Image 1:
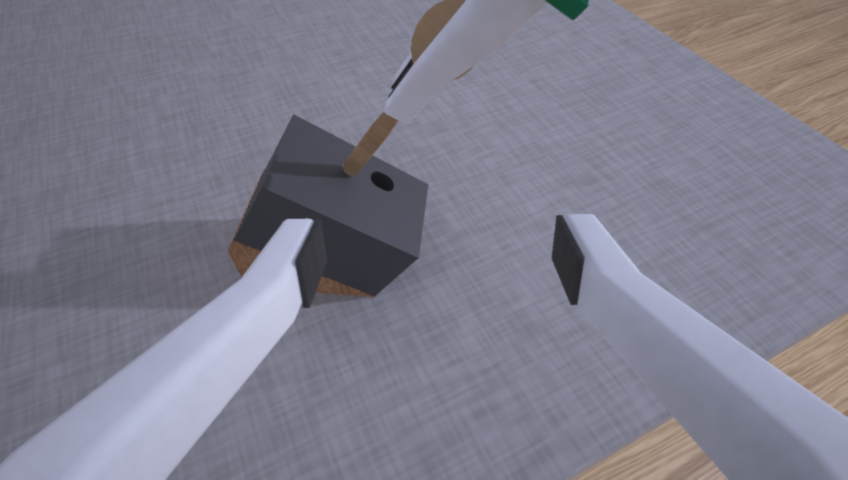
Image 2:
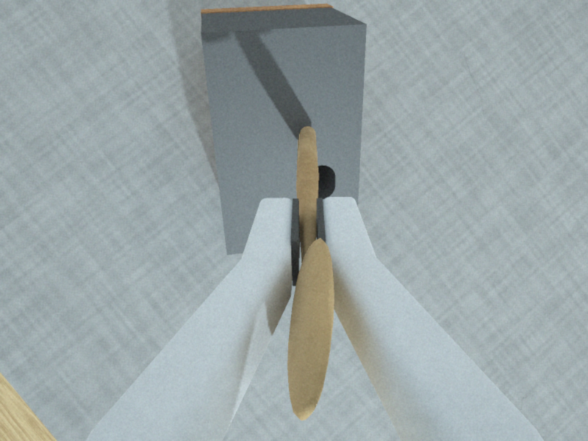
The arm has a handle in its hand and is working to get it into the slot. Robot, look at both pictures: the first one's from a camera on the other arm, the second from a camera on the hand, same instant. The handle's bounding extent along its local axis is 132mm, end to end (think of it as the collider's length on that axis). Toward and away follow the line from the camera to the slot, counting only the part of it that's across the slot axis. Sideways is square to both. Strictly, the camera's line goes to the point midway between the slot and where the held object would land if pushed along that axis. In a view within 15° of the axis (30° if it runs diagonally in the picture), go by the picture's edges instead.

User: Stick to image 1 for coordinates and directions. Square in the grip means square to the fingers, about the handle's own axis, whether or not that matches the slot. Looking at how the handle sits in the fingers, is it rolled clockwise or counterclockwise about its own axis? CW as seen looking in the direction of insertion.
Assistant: clockwise

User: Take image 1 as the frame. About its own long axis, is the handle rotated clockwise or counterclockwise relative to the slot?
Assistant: clockwise

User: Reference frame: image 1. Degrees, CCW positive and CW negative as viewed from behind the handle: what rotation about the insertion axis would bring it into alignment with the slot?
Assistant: 15°

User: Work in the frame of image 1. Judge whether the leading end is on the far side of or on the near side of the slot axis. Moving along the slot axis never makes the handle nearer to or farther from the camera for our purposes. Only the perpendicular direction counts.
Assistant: near side

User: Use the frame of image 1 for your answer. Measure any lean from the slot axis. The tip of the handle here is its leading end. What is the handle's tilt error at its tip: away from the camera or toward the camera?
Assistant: The tip is off by 10° away from the camera.

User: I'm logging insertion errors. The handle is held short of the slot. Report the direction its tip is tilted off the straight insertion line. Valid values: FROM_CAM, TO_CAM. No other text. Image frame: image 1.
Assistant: FROM_CAM
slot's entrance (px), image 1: (382, 181)
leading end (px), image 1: (348, 171)
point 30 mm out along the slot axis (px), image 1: (407, 151)
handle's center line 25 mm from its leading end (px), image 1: (364, 150)
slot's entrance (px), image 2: (321, 182)
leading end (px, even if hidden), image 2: (306, 135)
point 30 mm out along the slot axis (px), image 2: (337, 217)
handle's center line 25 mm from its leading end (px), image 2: (306, 158)
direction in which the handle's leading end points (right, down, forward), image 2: [0.02, -0.48, 0.88]
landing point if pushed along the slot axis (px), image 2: (306, 134)
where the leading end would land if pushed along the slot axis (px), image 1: (347, 172)

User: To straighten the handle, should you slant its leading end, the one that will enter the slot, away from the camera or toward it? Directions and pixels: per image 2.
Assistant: toward

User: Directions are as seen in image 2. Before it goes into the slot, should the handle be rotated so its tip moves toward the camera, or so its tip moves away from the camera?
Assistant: It should be rotated so its tip moves toward the camera.
